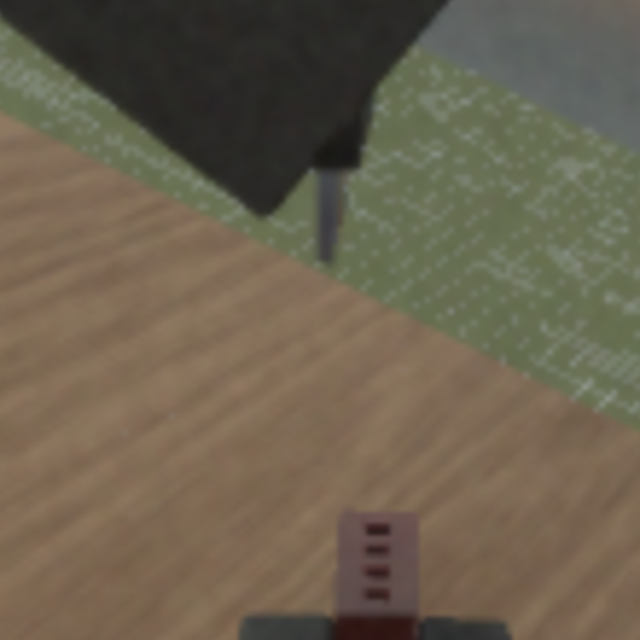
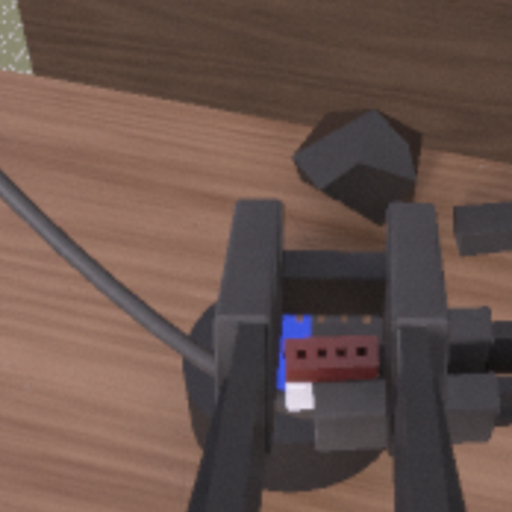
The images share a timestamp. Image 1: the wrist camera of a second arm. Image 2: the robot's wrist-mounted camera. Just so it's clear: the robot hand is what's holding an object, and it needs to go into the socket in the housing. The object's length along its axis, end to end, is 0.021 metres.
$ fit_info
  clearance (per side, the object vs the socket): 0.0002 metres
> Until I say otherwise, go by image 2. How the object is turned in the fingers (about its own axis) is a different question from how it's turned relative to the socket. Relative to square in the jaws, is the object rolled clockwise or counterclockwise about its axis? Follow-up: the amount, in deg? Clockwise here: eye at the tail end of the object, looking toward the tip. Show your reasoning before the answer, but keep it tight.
Across its tip, its midline runs from (296, 318) to (369, 320)
Square in the fingers, that would run from (296, 318) to (369, 320)
So it's rolled about 0°
So: 0°

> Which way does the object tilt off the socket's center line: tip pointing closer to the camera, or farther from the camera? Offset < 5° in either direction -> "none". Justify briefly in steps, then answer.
Tip at (333, 319)
20 mm back along its center line: (334, 267)
If it were straight, that would be at (334, 267)
The difference has a component of 0.0 px closer to the camera
At about 6.38 px/mm, that's 0.0 / 6.38 = 0.0 mm
Its tail end leans asin(0.0 / 20) = 0° that way
So: none

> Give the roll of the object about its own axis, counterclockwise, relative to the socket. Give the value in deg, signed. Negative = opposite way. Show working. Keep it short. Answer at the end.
Across its tip, its midline runs from (296, 318) to (369, 320)
Matched to the socket, that would run from (296, 320) to (369, 318)
So it's rolled about 3° clockwise
So: -3

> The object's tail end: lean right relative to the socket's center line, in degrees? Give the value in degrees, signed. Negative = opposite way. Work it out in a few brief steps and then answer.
Tip at (333, 319)
20 mm back along its center line: (334, 267)
If it were straight, that would be at (334, 267)
The difference has a component of 0.0 px left
At about 6.99 px/mm, that's 0.0 / 6.99 = 0.0 mm
Its tail end leans asin(0.0 / 20) = 0° that way
So: 0

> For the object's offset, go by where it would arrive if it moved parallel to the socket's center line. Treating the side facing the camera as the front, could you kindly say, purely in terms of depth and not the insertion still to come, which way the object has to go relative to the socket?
Toward the back

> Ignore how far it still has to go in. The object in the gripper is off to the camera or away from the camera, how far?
To the camera, 3.6 mm.
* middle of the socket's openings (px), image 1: (377, 560)
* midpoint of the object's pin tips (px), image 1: (332, 233)
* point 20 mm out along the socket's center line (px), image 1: (384, 296)
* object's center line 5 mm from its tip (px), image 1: (333, 161)
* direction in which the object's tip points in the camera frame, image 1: [-0.05, 0.89, 0.45]
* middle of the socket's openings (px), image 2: (331, 352)
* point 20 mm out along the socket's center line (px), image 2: (332, 308)
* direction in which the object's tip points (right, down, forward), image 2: [-0.08, 0.46, 0.88]
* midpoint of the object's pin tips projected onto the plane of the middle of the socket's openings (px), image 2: (331, 371)
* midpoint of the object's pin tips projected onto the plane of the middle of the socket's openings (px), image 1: (327, 558)
